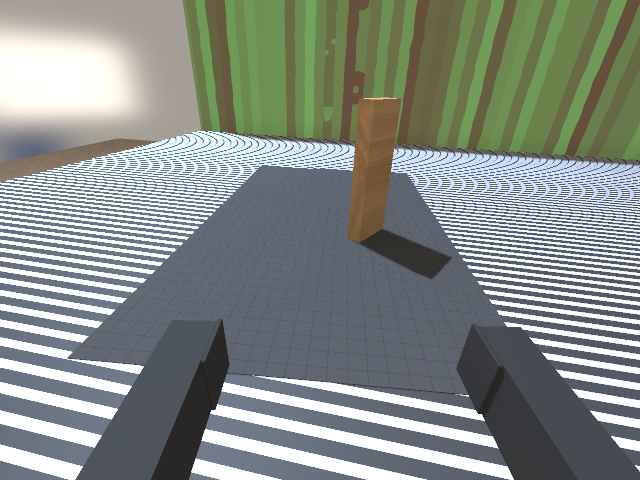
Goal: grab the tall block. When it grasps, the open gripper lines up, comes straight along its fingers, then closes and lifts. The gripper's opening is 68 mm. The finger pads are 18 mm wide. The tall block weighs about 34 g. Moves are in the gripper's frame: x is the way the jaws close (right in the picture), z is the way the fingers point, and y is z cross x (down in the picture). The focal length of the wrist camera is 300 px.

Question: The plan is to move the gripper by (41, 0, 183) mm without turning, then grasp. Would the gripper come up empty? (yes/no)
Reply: no

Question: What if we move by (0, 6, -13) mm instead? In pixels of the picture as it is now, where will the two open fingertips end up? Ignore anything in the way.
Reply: (215, 397) and (478, 401)

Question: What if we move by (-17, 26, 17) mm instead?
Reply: (202, 356) and (382, 359)
